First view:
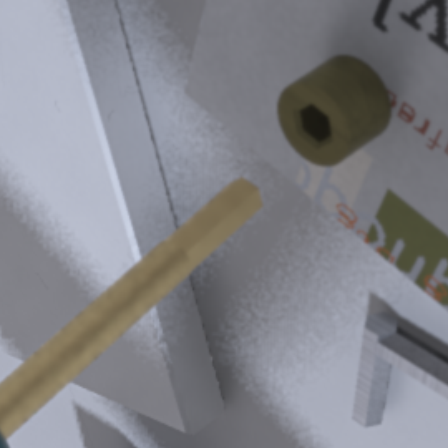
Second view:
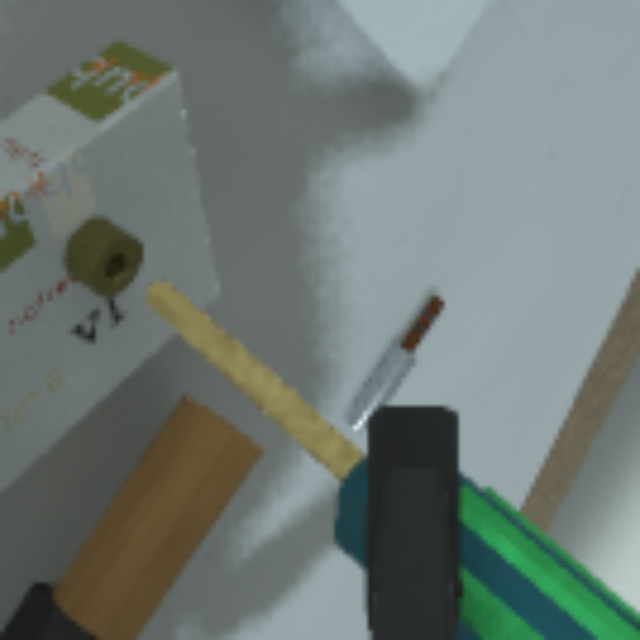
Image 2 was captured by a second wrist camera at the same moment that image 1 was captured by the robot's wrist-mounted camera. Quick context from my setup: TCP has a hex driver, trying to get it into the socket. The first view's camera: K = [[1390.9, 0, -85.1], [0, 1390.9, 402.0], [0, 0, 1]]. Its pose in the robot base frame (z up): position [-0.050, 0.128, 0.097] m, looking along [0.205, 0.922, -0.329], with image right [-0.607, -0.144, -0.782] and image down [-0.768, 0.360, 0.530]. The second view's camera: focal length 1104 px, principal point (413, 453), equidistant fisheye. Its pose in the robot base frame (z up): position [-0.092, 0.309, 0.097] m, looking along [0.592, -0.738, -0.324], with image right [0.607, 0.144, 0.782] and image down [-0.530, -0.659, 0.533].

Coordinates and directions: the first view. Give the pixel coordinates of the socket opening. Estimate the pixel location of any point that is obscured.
(312, 125)

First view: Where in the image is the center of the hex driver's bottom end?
(247, 193)

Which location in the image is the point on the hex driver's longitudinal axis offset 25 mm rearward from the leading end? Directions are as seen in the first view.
(55, 364)

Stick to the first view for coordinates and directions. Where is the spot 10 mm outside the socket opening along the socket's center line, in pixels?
(231, 179)

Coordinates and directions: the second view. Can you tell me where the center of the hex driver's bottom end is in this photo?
(156, 291)

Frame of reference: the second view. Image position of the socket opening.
(118, 267)

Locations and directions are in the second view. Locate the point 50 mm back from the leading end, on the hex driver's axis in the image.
(482, 583)

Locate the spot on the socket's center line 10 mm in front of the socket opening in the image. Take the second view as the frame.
(175, 307)

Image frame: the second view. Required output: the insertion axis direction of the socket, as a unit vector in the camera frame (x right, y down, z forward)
[-0.78, -0.53, 0.32]

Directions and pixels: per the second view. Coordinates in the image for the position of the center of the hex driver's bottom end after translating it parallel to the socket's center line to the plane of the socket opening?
(109, 258)

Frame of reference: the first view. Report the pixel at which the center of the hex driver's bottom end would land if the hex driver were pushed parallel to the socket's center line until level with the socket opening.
(312, 148)

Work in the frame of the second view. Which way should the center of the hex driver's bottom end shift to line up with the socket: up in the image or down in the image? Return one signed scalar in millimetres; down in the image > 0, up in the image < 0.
0.2

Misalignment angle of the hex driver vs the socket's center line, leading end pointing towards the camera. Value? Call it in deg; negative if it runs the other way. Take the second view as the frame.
-3

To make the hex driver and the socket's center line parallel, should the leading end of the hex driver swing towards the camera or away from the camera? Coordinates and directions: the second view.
Towards

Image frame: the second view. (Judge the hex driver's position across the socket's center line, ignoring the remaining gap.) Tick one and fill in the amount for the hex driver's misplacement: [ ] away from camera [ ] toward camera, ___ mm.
Toward camera, 2.4 mm

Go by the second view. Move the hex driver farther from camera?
Yes

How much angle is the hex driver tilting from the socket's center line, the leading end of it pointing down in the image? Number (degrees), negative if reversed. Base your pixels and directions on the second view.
-6

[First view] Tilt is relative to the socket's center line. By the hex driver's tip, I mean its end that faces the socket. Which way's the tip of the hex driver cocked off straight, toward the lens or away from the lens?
Away

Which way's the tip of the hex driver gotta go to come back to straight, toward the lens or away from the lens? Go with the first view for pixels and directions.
Toward
